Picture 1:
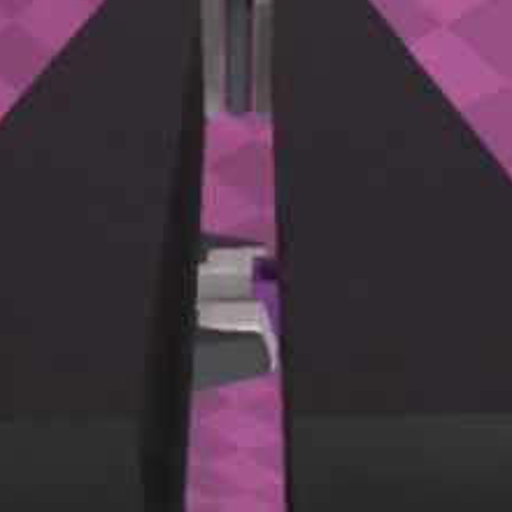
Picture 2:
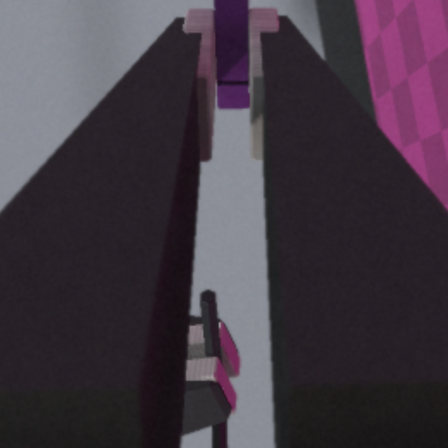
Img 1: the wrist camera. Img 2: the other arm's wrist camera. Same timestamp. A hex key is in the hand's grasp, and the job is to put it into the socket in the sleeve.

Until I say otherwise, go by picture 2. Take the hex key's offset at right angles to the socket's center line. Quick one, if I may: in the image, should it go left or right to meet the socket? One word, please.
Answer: right
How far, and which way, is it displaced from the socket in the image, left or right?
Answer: 8.7 mm left
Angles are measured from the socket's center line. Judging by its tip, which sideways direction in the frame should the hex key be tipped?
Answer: Right
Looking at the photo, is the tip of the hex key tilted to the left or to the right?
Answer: To the left.
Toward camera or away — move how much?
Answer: 4.5 mm away from the camera.
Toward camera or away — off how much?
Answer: 4.5 mm toward the camera.
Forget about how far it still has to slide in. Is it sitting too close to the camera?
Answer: Yes
